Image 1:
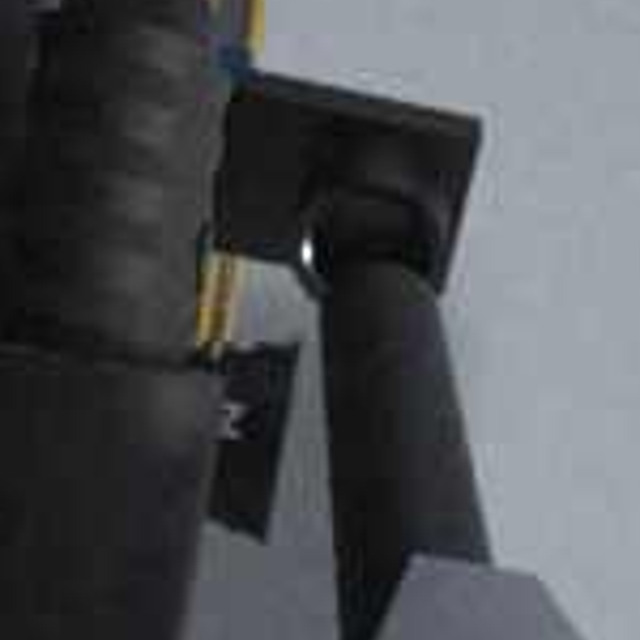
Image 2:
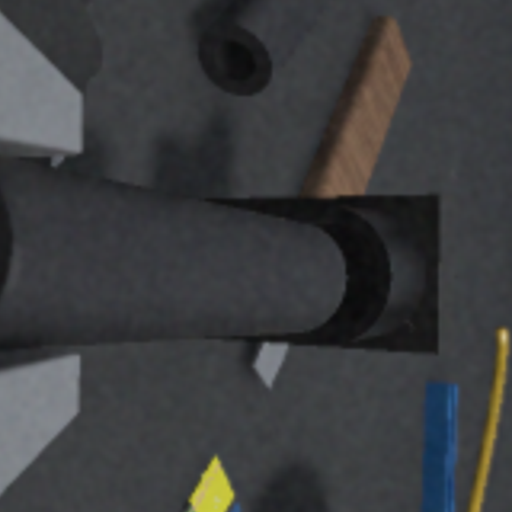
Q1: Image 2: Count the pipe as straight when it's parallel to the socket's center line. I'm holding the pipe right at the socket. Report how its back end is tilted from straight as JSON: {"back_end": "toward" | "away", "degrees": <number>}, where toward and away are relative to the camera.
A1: {"back_end": "toward", "degrees": 7}
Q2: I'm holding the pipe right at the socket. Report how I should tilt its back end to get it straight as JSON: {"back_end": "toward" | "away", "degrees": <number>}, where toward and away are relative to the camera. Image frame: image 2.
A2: {"back_end": "away", "degrees": 7}
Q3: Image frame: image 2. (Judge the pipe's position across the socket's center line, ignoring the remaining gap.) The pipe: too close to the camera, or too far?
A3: Too close
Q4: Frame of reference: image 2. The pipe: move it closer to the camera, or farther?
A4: Farther
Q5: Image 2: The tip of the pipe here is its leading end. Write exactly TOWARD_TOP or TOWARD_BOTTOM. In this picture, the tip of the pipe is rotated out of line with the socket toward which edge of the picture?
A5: TOWARD_BOTTOM
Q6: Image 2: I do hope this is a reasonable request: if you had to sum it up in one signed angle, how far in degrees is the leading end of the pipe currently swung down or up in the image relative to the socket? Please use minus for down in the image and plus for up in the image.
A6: -3°
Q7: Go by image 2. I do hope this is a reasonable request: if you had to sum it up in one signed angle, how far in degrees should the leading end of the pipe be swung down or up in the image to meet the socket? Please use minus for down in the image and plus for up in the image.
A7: +3°
